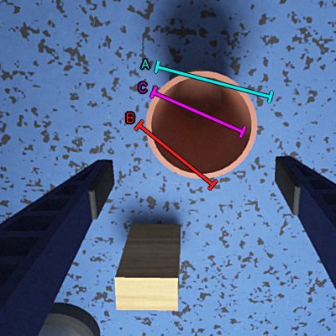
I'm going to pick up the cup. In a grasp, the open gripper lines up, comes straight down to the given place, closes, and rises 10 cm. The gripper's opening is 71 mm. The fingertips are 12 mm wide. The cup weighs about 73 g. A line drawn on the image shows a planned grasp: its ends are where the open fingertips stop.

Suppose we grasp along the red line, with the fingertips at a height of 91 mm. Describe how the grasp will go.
A finger catches its edge, and pushes it aside.
